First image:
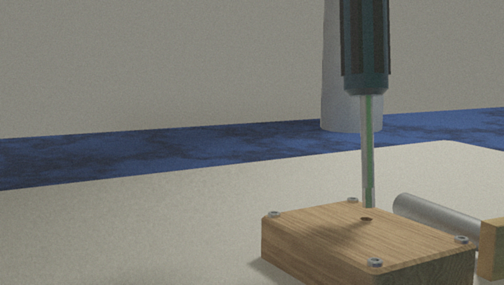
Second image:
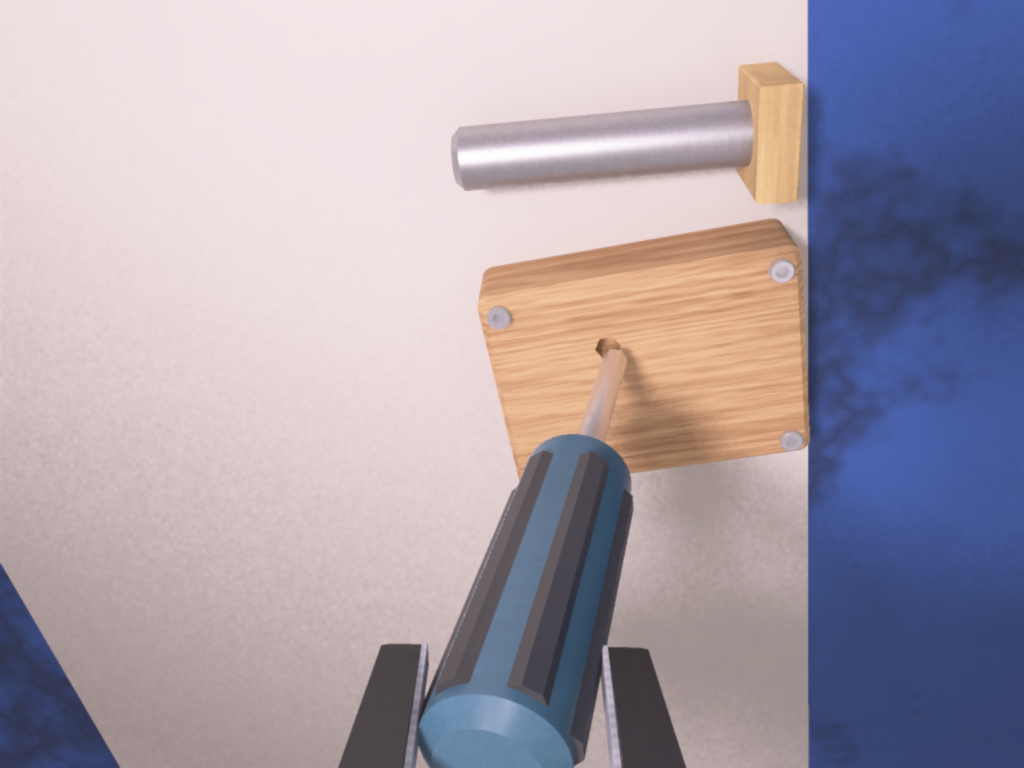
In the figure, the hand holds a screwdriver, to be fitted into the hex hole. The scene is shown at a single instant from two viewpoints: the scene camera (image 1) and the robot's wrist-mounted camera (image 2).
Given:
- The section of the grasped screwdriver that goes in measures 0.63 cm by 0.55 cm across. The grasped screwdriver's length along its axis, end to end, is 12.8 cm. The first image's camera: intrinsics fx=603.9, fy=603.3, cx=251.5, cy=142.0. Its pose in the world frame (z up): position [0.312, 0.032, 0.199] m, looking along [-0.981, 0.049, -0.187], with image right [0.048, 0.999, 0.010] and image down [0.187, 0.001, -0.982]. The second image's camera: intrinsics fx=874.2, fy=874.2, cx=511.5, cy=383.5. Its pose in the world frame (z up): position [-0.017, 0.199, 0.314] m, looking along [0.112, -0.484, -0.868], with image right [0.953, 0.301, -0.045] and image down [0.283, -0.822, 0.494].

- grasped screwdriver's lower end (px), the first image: [368, 207]
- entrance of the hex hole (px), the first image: [366, 219]
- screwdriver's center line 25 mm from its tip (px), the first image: [367, 156]
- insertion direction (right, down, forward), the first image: [-0.01, 0.98, 0.19]
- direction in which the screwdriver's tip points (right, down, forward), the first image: [0.02, 1.00, 0.00]
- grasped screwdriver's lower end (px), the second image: [615, 358]
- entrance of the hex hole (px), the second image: [607, 347]
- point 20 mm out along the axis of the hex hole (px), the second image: [611, 385]
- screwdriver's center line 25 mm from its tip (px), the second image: [601, 404]
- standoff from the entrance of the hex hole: 6.2 mm
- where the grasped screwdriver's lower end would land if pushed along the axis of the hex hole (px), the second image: [613, 347]
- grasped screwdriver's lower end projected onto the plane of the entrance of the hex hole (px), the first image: [368, 219]
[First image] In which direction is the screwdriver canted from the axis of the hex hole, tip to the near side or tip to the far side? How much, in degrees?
10.3 degrees to the near side
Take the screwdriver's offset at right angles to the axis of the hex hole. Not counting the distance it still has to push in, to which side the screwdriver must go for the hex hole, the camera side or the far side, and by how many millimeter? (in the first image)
To the far side, 1.3 mm.
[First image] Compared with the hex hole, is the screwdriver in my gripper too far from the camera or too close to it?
It's too close to the camera.
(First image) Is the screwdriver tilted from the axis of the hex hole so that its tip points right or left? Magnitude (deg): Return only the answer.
4.0 degrees right
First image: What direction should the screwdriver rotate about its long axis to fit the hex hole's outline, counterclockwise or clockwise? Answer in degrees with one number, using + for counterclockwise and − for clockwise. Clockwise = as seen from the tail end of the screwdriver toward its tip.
+12.0
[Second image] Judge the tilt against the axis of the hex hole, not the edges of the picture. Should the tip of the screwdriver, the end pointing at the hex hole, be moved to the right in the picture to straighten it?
No
